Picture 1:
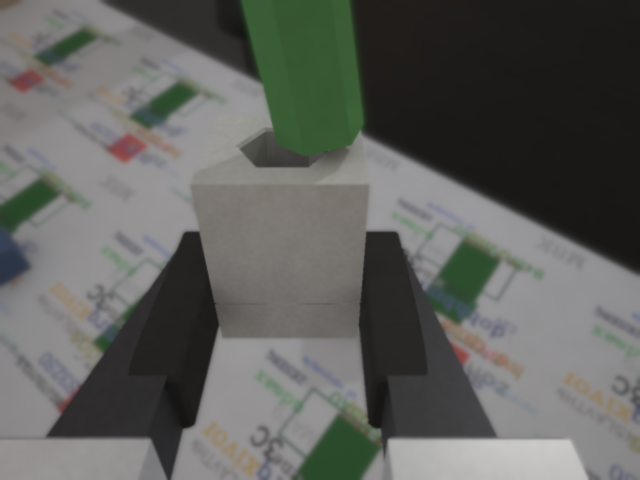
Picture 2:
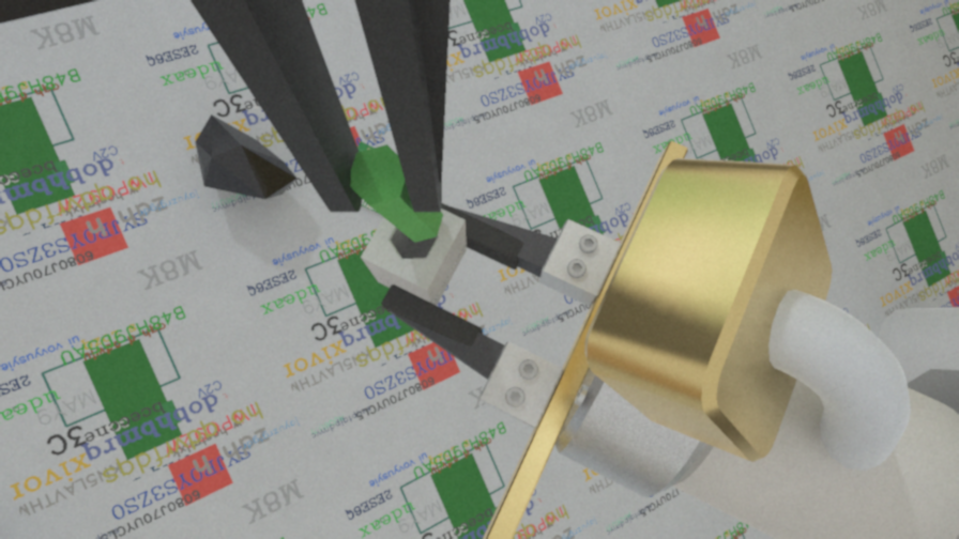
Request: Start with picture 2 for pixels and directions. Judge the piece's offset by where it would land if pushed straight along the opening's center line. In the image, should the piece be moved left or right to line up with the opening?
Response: Left

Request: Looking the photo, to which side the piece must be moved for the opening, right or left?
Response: Left

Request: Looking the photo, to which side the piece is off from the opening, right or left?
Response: Right

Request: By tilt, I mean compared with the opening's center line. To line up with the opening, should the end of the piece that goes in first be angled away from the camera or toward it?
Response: toward

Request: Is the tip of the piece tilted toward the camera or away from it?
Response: away

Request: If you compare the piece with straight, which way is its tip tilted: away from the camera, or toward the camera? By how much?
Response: Away from the camera, 6.4 degrees

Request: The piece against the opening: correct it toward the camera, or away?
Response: toward the camera

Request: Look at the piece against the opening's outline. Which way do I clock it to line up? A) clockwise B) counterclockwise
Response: A

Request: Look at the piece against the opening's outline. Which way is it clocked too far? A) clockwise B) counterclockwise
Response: B

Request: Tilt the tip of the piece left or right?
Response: Left
